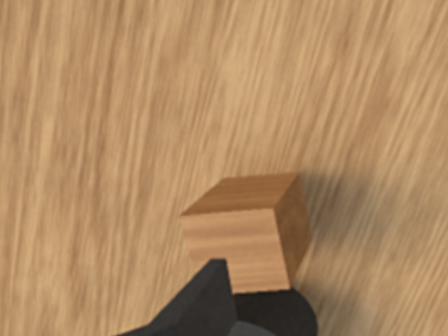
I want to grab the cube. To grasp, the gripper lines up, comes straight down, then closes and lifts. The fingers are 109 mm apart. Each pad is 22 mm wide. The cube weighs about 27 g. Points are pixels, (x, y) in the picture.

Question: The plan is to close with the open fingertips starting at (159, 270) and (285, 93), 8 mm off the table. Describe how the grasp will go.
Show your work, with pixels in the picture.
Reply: Way in: clear.
The fingers overlap it by 28 mm from their tips.
They meet a corner or a slope.
That's too steep for friction to hold.
Answer: It slips out as the fingers close.
